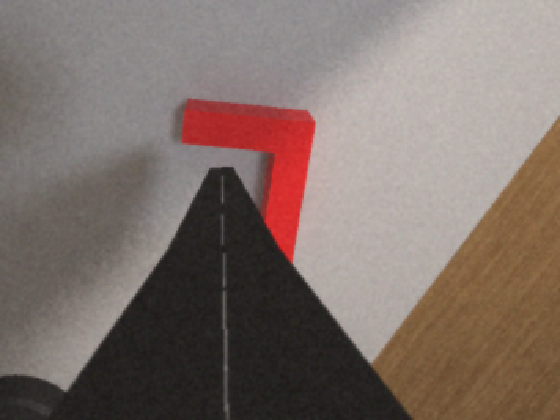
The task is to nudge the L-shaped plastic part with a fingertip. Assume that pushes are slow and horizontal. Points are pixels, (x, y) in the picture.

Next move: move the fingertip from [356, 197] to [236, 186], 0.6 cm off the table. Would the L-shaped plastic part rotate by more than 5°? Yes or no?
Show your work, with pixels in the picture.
In the picture, it goes mostly left.
The center of mass is at [264, 164]. Projected to the push's height, it's at [263, 160].
The push's line passes below the center of mass.
Pushing left, below the center of mass, turns it clockwise.
Answer: Yes
